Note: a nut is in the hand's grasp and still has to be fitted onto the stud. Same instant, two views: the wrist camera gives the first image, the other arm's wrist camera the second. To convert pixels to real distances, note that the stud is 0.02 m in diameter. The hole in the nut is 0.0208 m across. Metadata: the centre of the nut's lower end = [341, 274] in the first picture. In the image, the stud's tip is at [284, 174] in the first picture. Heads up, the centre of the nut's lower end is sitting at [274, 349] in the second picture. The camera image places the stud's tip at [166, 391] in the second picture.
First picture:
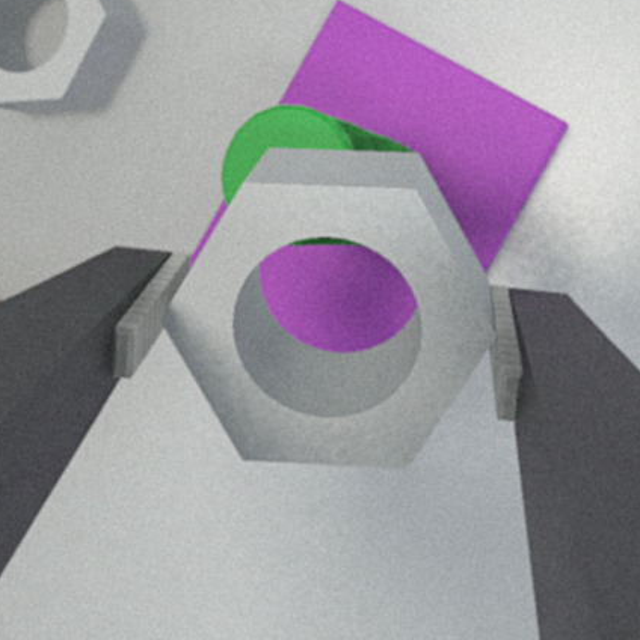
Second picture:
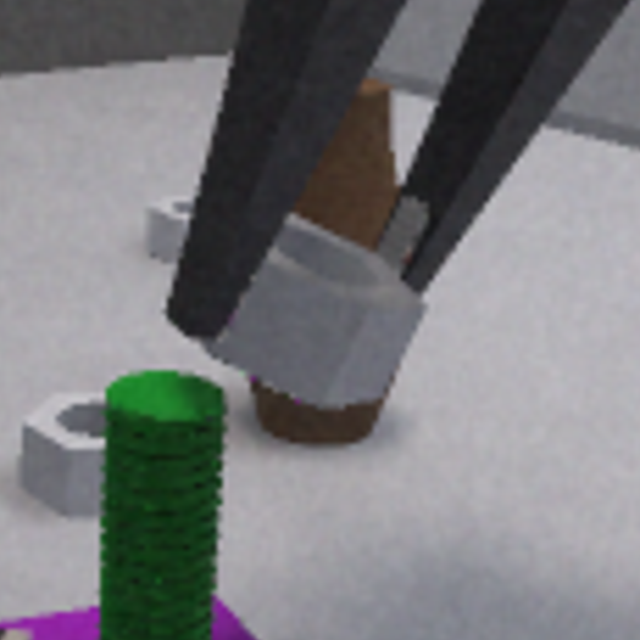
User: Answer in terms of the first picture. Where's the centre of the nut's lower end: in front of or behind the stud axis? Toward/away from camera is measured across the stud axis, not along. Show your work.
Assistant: The first picture: leading end at [341, 274], stud at [284, 174]
The second picture: leading end at [274, 349], stud at [166, 391]
Let g be the gap along the axis, d the offset away from the first picture's camera, and s the offset downward in the first picture
s ≈ 12.6 mm
In the first picture it looks -9.4 mm out along the axis: 0.34 g + 0.93 d - 0.12 s = -9.4
In the second picture it looks 7.3 mm out along the axis: 0.93 g - 0.28 d - 0.23 s = 7.3
Solving: g = 7.6 mm, d = -11.3 mm
Final answer: in front
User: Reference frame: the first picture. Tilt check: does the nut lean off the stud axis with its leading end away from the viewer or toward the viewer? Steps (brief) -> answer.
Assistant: Leading end at [341, 274]
10 mm back along its center line: [333, 304]
If it were straight, that would be at [317, 277]
The difference has a component of 16.0 px toward the viewer
At about 8.26 px/mm, that's 16.0 / 8.26 = 1.9 mm
Its tail end leans asin(1.9 / 10) = 11° that way, so its leading end points away from the viewer
Final answer: away
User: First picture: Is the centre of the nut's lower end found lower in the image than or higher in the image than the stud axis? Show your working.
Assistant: Leading end at [341, 274], stud at [284, 174]
Gap along the axis ≈ 7.5 mm
Pushed straight on, it lands at [357, 272]
Its miss has a component of 94.3 px toward the bottom of the picture
Scale that way ≈ 7.5 px/mm
Offset = 94.3 / 7.5 = 12.6 mm
Final answer: lower
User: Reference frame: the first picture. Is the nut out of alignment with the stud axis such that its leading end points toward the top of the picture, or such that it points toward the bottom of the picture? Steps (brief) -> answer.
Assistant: Leading end at [341, 274]
10 mm back along its center line: [333, 304]
If it were straight, that would be at [317, 277]
The difference has a component of 26.2 px toward the bottom of the picture
At about 8.8 px/mm, that's 26.2 / 8.8 = 3.0 mm
Its tail end leans asin(3.0 / 10) = 17° that way, so its leading end points toward the top of the picture
Final answer: up
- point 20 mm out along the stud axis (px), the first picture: [229, 163]
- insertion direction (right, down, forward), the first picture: [0.24, 0.17, 0.96]
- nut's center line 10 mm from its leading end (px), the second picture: [301, 294]
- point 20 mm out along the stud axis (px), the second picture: [172, 269]
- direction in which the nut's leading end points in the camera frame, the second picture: [-0.41, 0.85, 0.33]
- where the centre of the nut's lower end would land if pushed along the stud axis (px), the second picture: [271, 394]
